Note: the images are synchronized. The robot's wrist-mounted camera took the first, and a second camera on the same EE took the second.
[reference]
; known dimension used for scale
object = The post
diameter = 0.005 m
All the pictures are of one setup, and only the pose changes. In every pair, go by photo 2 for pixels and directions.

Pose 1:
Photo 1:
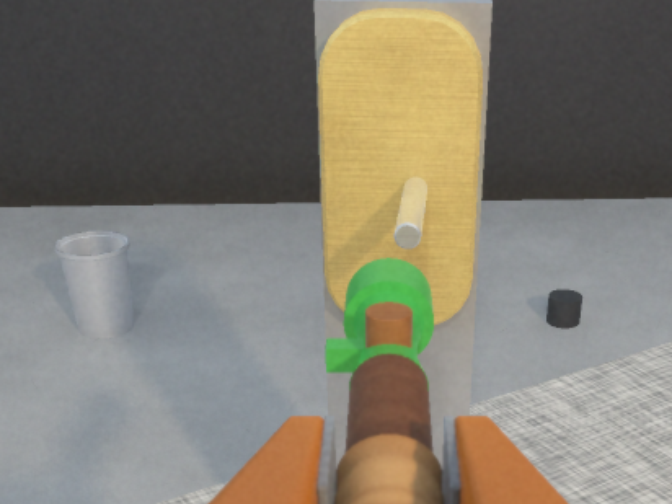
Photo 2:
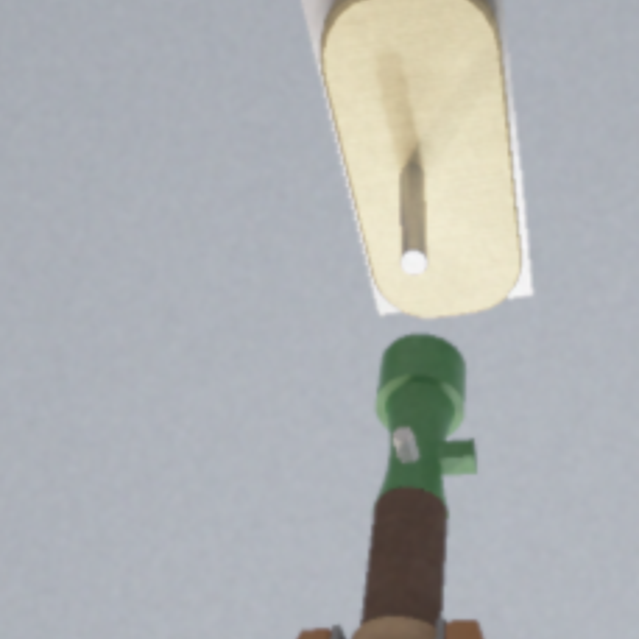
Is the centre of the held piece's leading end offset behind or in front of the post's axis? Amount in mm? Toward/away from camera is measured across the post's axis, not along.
0.3 mm in front
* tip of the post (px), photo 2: (414, 263)
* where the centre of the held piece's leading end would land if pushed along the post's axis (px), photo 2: (421, 261)

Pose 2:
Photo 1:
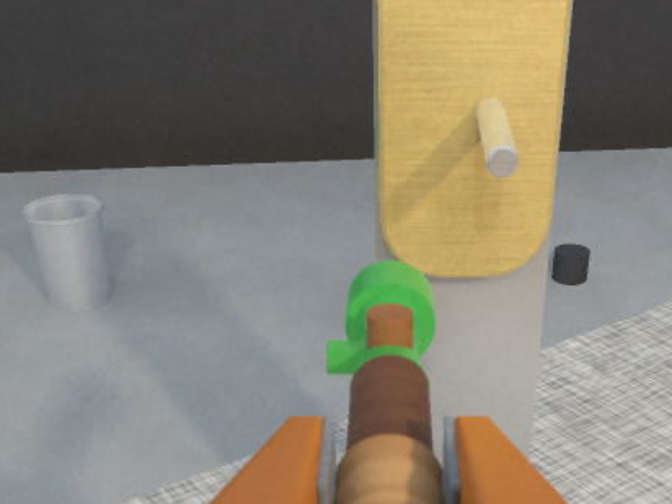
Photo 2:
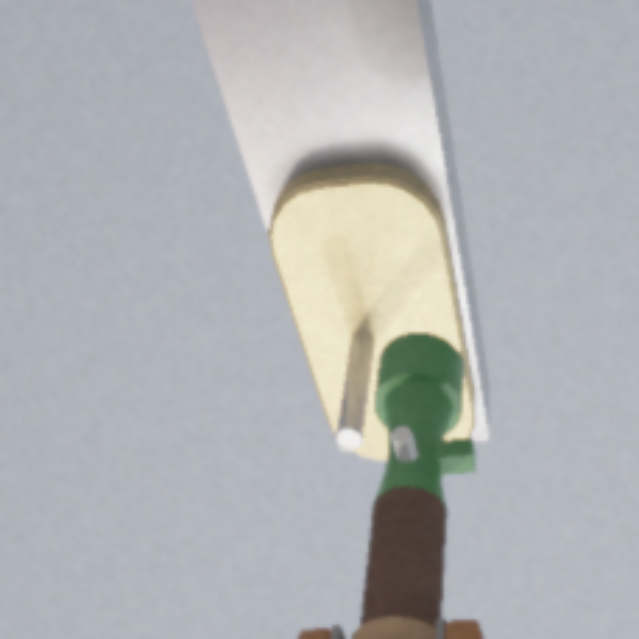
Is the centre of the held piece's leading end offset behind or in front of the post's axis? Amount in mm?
24.1 mm in front
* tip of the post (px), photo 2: (349, 439)
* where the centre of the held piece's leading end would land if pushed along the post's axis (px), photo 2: (423, 338)

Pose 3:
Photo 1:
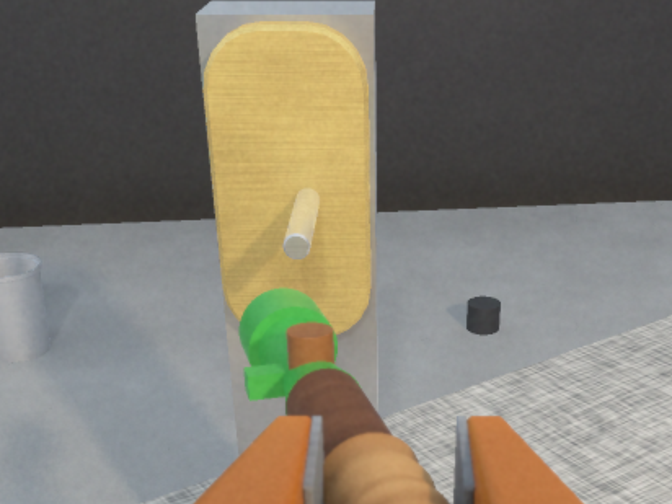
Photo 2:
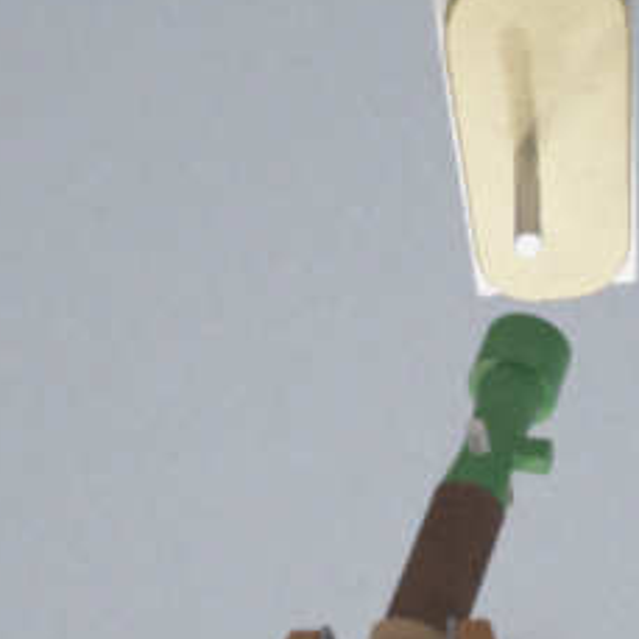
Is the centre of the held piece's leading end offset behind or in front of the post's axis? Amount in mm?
2.9 mm in front
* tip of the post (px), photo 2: (528, 246)
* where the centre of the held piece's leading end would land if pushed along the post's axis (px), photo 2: (527, 230)

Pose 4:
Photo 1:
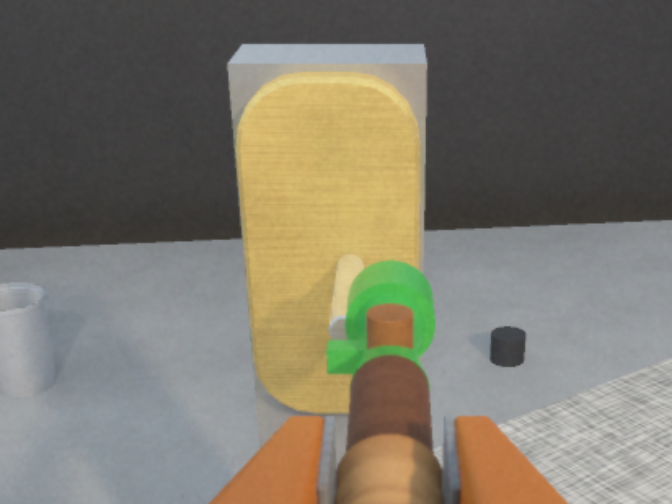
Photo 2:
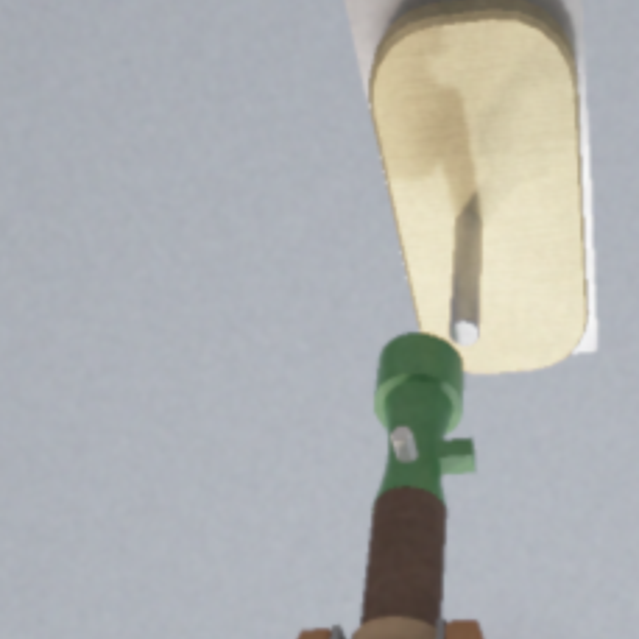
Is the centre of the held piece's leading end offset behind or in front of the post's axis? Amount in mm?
6.7 mm behind
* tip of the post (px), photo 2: (464, 334)
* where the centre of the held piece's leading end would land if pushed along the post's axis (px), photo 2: (421, 365)

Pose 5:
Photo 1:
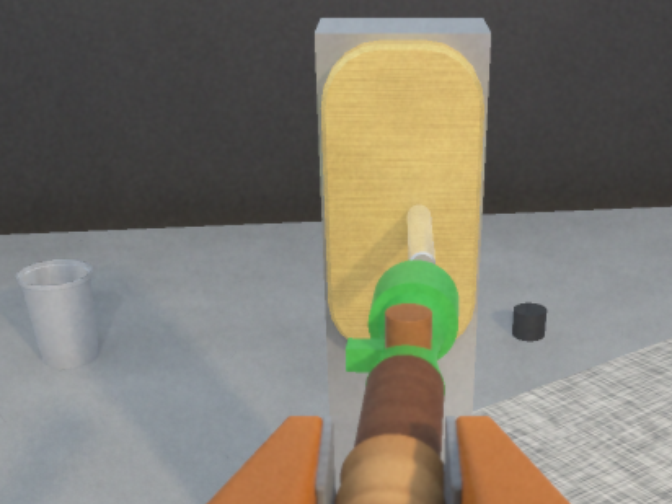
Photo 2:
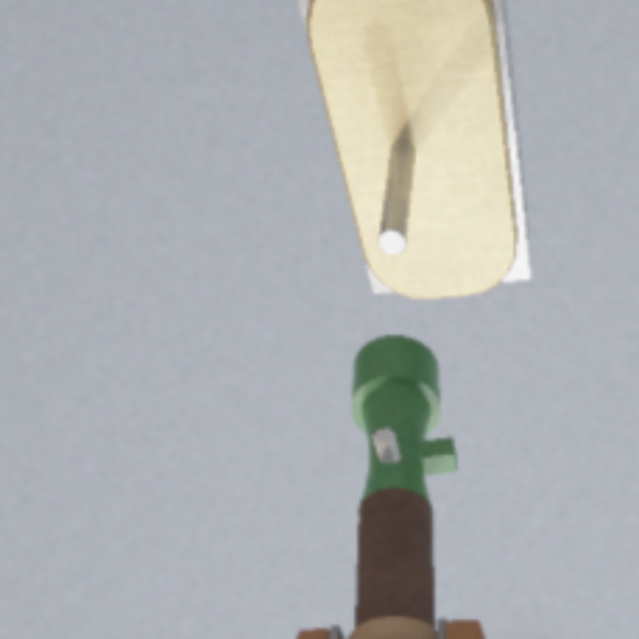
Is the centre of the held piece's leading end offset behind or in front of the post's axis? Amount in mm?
3.6 mm behind
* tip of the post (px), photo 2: (392, 243)
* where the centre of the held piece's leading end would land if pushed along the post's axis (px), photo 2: (407, 264)

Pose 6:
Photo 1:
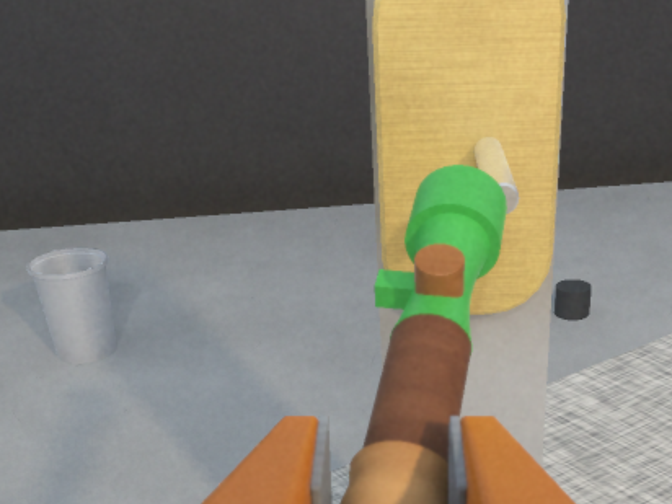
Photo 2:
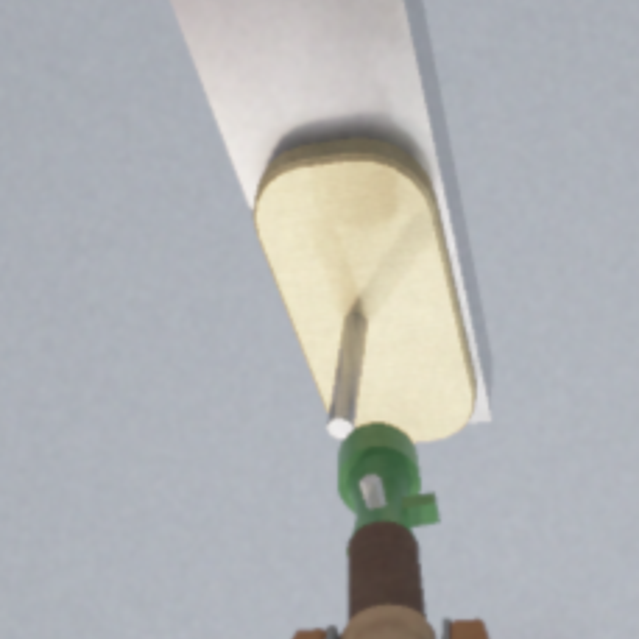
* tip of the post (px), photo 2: (340, 429)
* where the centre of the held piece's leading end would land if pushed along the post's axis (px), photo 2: (381, 431)
